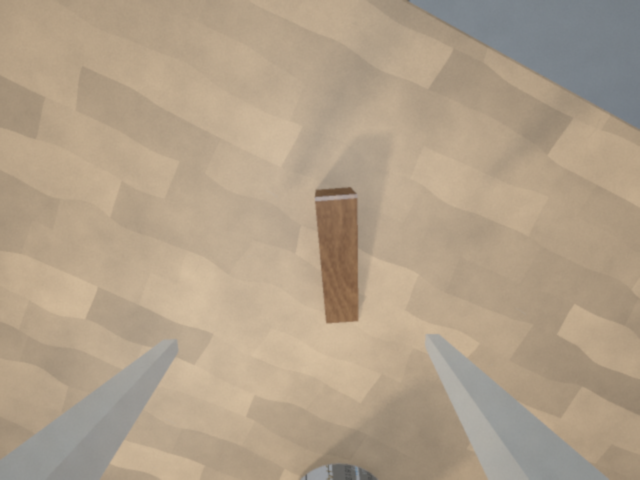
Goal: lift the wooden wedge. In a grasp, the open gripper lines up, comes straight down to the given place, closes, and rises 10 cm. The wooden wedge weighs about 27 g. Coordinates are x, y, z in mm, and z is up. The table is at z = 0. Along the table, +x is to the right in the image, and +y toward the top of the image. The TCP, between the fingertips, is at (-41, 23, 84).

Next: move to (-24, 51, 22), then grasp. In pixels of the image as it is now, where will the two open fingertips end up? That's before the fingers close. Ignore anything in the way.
(242, 248) and (428, 244)

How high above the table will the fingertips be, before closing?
22 mm

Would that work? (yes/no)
yes
